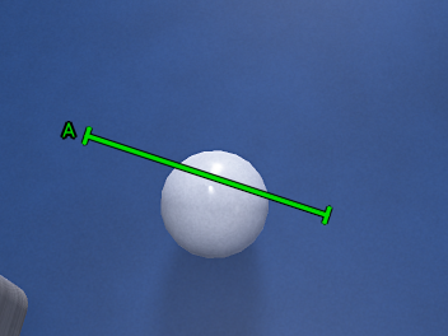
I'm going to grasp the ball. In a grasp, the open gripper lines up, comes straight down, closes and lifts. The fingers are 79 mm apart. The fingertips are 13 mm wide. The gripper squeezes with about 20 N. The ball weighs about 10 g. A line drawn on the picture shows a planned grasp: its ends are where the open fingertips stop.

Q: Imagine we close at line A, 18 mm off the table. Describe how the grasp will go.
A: It's held firmly, and lifts cleanly.
